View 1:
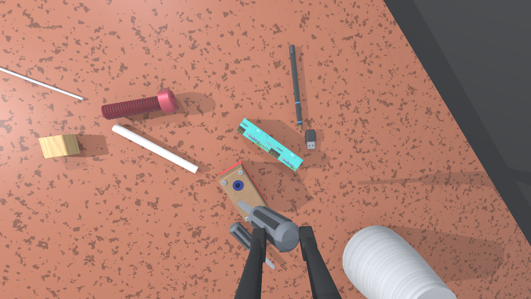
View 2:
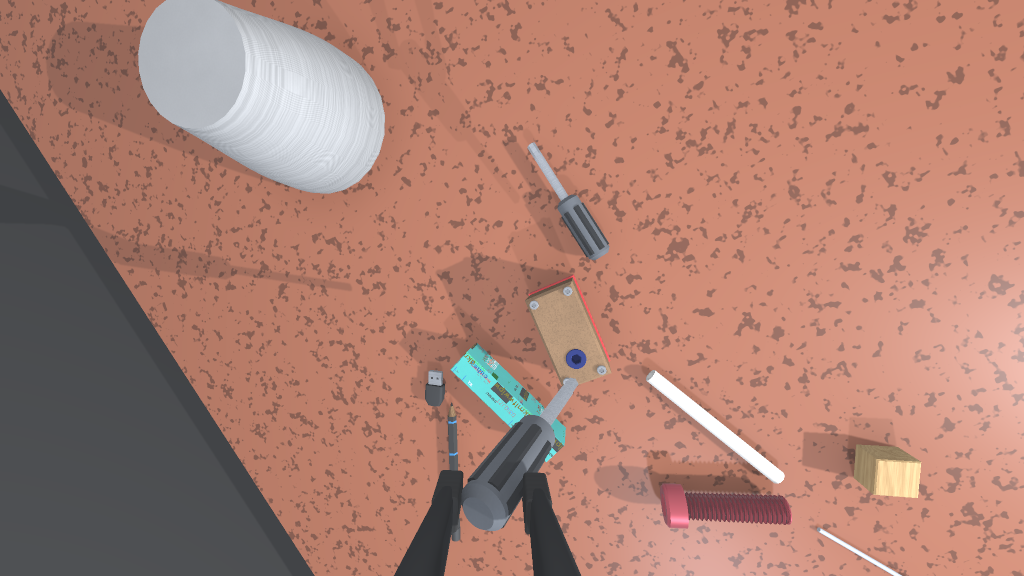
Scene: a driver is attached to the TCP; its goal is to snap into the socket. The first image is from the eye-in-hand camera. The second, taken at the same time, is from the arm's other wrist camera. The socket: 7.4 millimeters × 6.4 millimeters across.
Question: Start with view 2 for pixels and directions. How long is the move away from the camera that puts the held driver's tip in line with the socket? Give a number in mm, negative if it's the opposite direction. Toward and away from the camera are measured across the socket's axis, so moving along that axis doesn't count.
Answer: 3

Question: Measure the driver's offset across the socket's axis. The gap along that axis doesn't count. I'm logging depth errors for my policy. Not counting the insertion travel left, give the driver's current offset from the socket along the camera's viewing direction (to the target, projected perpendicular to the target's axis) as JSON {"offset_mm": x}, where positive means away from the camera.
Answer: {"offset_mm": -3}

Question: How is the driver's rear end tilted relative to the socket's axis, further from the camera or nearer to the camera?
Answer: Further

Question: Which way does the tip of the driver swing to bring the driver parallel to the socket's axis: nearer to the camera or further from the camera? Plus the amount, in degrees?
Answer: Further, 7.3°

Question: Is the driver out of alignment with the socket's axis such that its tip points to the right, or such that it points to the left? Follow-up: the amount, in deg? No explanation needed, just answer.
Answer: Right, 16.6°
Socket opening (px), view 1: (238, 185)
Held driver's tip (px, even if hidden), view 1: (240, 203)
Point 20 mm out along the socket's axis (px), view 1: (238, 190)
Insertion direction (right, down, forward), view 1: [-0.15, -0.11, 0.98]
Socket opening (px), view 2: (576, 359)
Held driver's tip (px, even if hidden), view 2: (572, 382)
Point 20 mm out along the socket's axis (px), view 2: (575, 368)
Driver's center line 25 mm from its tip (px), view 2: (557, 403)
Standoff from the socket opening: 56 mm
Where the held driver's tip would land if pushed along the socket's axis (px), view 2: (574, 355)
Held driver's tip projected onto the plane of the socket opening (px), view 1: (239, 187)

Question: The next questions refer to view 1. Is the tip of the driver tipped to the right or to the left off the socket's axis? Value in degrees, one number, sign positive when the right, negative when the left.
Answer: -16.1

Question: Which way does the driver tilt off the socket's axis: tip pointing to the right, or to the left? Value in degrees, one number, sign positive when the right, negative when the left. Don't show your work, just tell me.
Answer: -16.1
